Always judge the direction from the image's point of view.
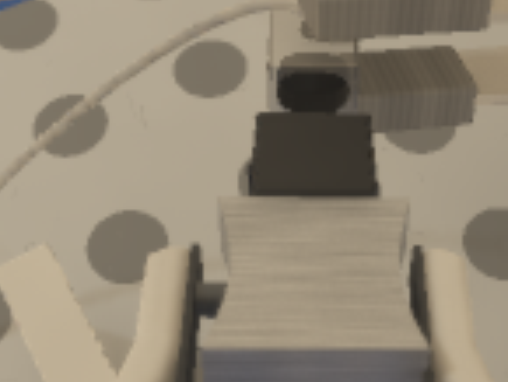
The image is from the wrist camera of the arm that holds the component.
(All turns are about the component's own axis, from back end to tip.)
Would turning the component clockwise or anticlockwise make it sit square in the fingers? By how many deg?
0.0 degrees
